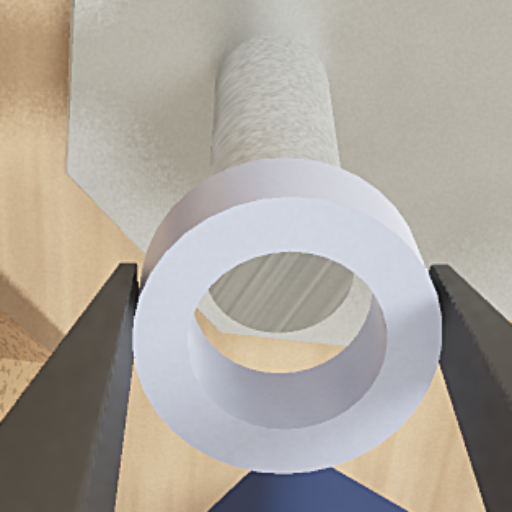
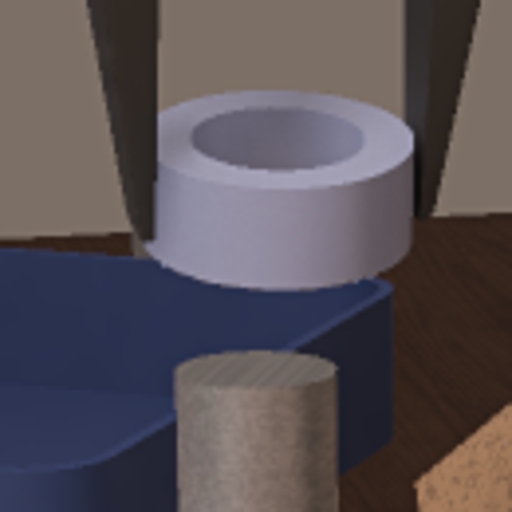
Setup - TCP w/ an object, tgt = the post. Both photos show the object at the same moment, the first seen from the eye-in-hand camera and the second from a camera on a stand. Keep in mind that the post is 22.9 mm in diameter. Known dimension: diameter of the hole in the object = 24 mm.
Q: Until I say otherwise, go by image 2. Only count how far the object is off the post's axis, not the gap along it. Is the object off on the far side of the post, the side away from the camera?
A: No
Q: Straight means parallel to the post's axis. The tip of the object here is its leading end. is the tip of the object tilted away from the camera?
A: yes
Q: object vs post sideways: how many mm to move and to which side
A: 3.3 mm, left
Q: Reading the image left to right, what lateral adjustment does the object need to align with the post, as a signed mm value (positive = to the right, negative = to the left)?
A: -3.3 mm
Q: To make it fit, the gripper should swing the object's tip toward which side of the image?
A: Right
